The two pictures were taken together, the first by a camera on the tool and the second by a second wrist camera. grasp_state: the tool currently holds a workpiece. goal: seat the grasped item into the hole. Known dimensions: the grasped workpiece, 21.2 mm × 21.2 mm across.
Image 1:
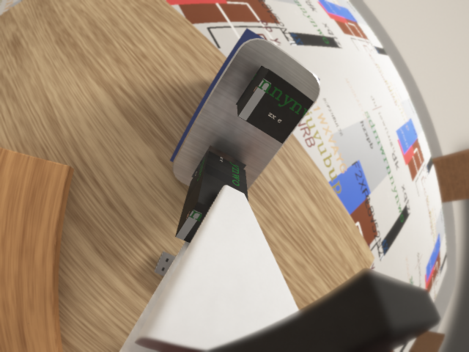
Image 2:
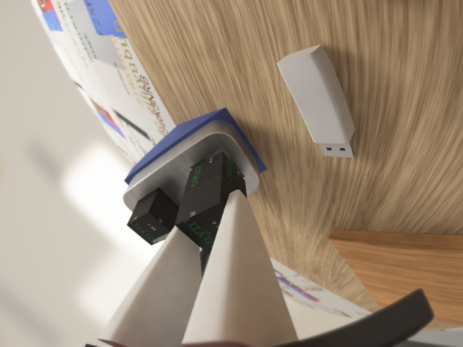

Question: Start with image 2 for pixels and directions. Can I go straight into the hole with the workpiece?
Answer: Yes. It's lined up and straight, so guide it straight in.
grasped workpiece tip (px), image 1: [217, 175]
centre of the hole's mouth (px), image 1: [218, 171]
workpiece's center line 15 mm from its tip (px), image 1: [215, 192]
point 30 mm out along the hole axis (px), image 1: [214, 206]
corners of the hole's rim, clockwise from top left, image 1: [210, 145], [246, 165], [225, 193], [191, 176]
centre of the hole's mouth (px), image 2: [217, 171]
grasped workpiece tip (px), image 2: [217, 176]
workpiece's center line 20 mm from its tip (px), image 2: [215, 199]
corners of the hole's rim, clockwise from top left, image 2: [190, 167], [222, 146], [245, 176], [213, 193]
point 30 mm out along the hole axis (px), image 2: [214, 207]
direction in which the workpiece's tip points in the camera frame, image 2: [0.00, -0.54, 0.84]
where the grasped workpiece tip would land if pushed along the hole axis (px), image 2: [218, 171]
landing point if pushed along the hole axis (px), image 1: [217, 171]
